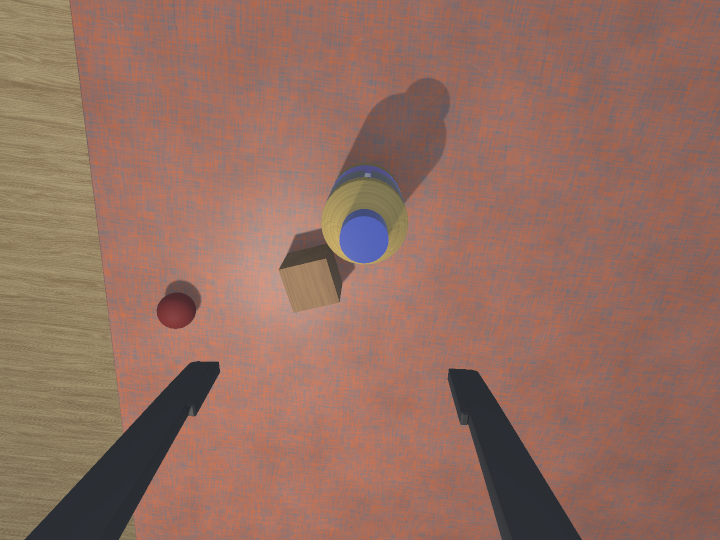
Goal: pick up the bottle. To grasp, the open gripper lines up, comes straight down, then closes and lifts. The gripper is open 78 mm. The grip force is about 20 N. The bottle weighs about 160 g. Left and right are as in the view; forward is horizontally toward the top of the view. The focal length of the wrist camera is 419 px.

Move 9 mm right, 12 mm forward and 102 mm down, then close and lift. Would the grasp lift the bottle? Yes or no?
No
